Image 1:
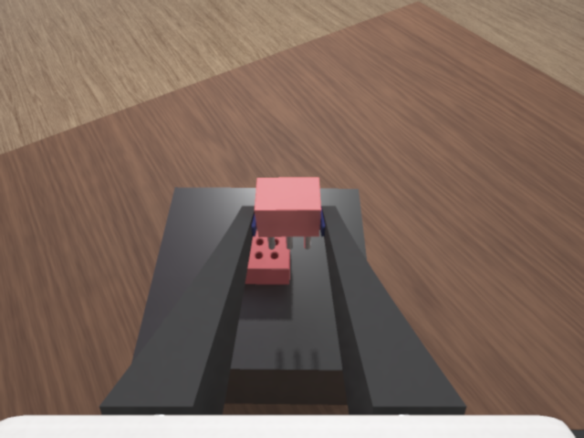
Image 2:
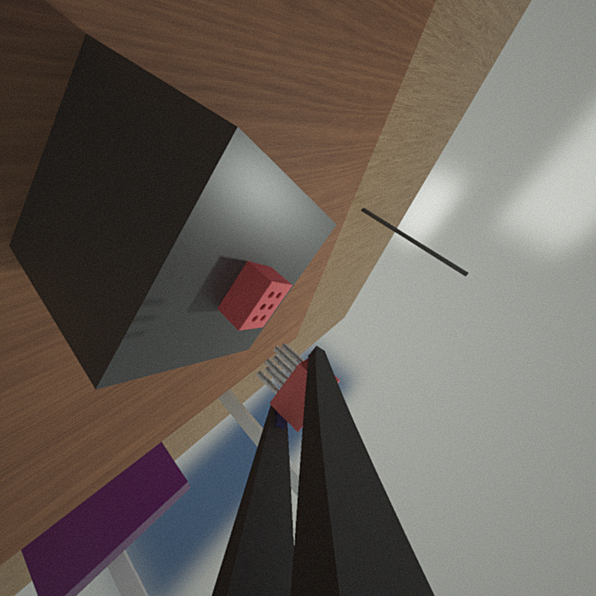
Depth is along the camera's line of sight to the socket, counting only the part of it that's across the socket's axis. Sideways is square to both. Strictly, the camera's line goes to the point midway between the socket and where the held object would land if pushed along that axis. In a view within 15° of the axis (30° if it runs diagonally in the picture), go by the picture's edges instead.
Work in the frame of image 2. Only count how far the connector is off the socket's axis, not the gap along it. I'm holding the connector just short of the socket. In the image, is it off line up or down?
down

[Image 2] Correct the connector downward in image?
No

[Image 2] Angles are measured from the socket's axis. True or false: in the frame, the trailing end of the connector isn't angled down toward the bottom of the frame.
True

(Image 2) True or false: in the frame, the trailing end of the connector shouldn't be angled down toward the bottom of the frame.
False
